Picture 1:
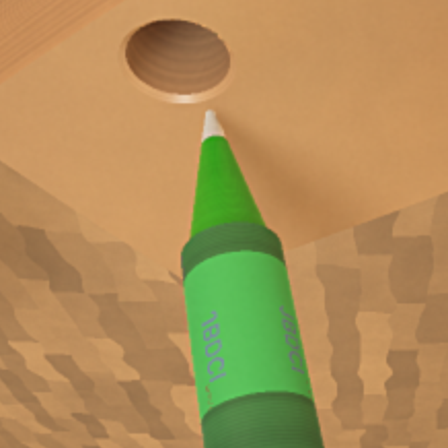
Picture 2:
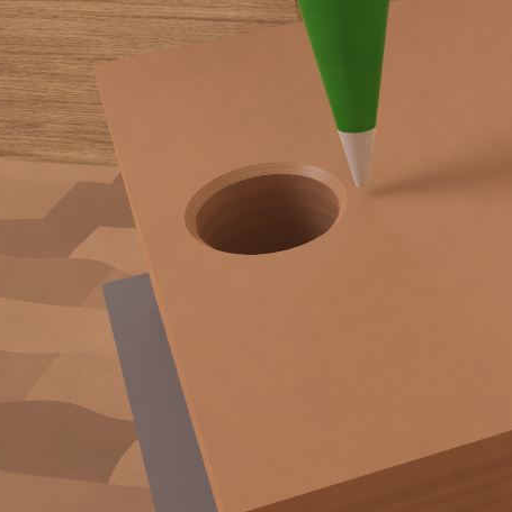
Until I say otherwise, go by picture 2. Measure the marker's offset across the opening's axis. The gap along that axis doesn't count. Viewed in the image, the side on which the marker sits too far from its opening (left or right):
Right
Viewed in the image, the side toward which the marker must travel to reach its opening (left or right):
Left
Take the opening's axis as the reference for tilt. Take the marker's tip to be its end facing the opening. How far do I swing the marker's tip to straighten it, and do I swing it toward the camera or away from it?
12°, away from the camera
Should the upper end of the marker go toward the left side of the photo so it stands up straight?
Yes
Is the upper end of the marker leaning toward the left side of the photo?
No
